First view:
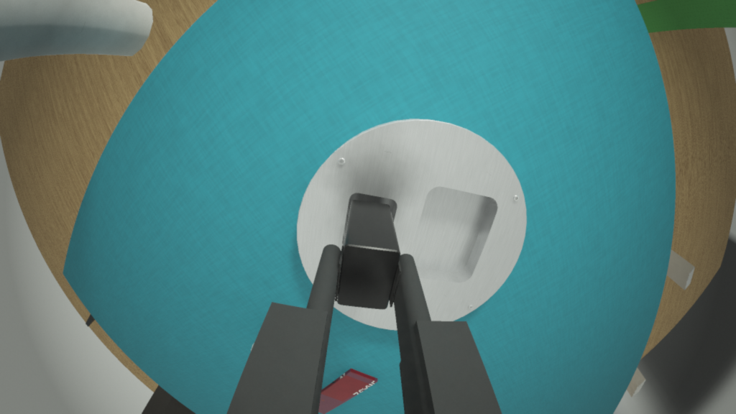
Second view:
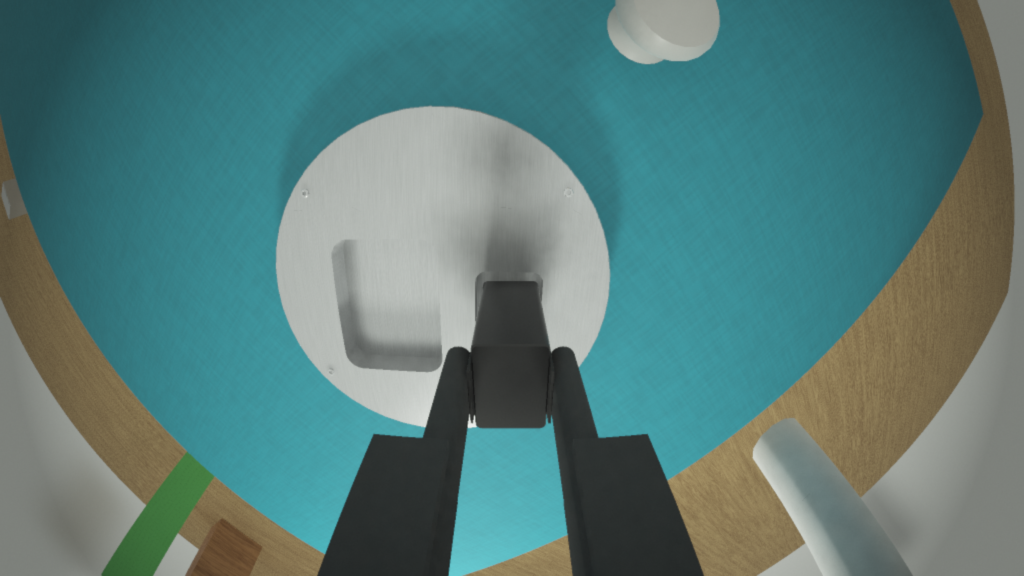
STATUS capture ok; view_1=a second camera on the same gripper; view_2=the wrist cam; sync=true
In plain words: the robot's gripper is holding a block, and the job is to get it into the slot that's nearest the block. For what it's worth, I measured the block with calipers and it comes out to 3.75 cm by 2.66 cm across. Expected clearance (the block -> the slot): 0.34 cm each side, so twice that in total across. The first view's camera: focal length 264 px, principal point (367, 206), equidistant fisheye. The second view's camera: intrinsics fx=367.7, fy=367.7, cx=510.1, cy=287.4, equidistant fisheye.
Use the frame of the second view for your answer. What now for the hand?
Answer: Roll the block 2 degrees clockwise, as seen from its back end. Then guide it straight in.
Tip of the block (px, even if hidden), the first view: (367, 226)
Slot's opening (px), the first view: (368, 225)
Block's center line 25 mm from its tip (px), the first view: (367, 244)
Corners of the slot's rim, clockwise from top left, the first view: (350, 191), (398, 200), (385, 255), (341, 247)
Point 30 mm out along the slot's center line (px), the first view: (367, 245)
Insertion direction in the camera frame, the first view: [0.03, -0.35, 0.94]
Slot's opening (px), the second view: (508, 313)
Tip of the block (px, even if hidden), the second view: (510, 315)
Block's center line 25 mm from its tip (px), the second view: (510, 340)
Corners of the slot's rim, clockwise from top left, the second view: (475, 271), (543, 272), (537, 351), (475, 350)
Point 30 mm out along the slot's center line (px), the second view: (509, 342)
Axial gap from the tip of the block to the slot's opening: 3.1 mm
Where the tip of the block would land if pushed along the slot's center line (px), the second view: (510, 313)
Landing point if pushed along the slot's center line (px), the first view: (367, 225)
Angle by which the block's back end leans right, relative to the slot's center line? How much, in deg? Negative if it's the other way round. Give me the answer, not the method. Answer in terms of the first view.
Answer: +2
